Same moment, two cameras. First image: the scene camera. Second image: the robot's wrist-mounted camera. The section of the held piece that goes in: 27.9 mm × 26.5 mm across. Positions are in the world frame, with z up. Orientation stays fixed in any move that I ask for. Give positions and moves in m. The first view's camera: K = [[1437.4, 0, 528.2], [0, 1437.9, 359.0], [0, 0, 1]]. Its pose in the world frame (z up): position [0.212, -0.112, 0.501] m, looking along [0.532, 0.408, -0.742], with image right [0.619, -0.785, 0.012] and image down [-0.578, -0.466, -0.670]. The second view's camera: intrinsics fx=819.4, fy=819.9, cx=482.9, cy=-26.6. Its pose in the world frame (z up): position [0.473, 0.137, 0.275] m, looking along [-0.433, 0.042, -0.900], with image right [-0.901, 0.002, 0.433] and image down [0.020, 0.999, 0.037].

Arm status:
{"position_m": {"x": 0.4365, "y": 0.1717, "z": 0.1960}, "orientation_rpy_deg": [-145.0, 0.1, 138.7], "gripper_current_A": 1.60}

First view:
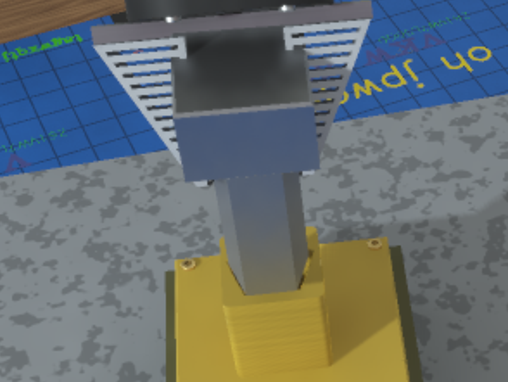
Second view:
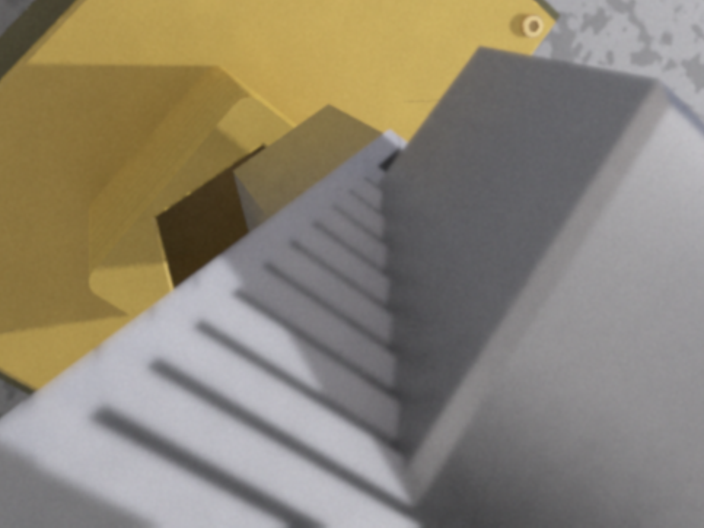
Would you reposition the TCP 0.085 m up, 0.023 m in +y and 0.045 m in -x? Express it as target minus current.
{"x": -0.0450, "y": 0.0230, "z": 0.0850}

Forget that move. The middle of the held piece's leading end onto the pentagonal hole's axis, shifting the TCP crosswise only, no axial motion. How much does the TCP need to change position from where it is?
{"x": 0.0087, "y": 0.0100, "z": 0.0000}

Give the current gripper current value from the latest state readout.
1.60 A
